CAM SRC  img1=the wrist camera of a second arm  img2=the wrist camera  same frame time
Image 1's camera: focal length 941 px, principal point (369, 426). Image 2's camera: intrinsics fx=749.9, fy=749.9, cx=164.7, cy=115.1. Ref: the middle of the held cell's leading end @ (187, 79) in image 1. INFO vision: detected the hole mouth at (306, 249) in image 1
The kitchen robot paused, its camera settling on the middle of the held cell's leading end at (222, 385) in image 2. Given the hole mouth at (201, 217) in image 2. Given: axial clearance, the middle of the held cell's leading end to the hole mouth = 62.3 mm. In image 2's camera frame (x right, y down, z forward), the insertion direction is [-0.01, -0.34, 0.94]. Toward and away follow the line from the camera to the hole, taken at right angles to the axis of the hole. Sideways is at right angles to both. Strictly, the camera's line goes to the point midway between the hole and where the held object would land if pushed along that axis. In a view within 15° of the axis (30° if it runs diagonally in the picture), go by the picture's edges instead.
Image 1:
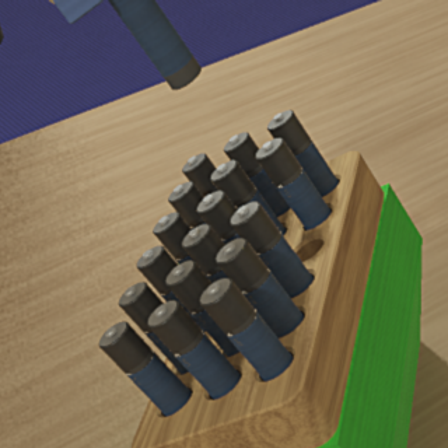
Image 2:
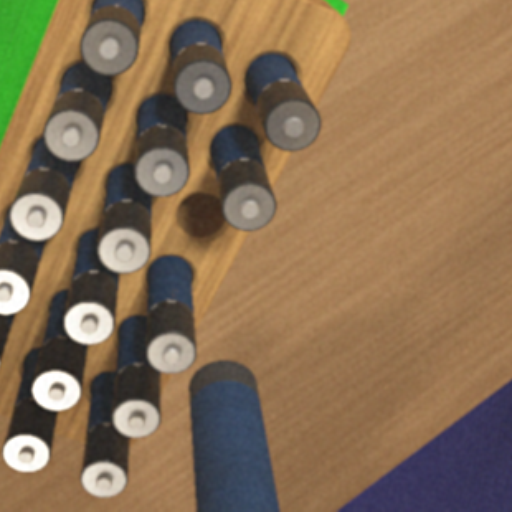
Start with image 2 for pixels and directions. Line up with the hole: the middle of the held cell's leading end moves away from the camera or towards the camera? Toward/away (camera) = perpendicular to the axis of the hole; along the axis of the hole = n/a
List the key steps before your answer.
Image 2: leading end at (222, 385), hole at (201, 217)
Image 1: leading end at (187, 79), hole at (306, 249)
Let g be the gap along the axis, d the offset away from image 2's camera, and s the offset to the right in image 2
s ≈ 0.3 mm
In image 2 it looks 25.7 mm out along the axis: 0.46 g + 0.89 d = 25.7
In image 1 it looks 57.9 mm out along the axis: 0.9 g - 0.43 d + 0.02 s = 57.9
Solving: g = 62.7 mm, d = -3.5 mm
=> away
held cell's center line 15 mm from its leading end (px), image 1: (154, 33)
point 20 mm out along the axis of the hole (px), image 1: (272, 200)
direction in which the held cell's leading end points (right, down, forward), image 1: [0.48, 0.62, 0.62]
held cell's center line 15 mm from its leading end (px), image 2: (232, 464)
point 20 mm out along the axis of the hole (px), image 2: (206, 261)
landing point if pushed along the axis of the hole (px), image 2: (201, 203)
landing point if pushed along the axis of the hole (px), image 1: (304, 244)
